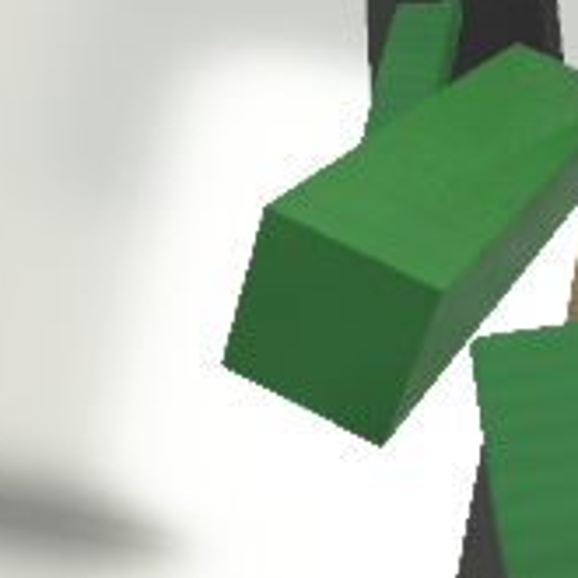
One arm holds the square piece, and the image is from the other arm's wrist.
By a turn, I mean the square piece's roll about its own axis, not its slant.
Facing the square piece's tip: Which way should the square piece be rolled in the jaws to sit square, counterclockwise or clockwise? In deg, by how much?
Counterclockwise, 20°

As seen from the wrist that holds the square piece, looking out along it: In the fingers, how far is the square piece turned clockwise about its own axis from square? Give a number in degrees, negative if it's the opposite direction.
-20

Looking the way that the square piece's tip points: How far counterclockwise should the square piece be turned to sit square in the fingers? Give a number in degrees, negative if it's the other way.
-20

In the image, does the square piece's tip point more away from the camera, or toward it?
Toward
